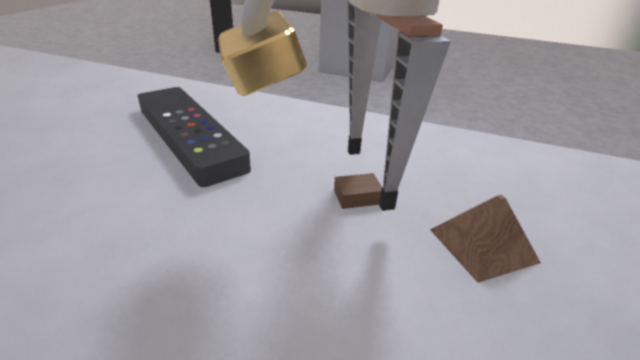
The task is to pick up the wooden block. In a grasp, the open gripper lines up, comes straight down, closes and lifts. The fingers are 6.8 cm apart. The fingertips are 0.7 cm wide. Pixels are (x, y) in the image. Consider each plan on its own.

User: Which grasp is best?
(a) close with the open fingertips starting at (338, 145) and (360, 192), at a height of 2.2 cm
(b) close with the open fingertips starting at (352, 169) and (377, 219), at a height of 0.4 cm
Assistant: (b)

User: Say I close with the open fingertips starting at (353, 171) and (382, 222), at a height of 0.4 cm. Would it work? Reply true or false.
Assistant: true

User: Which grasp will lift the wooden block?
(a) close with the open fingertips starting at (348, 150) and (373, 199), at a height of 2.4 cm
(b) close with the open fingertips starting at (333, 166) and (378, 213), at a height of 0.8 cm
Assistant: (b)
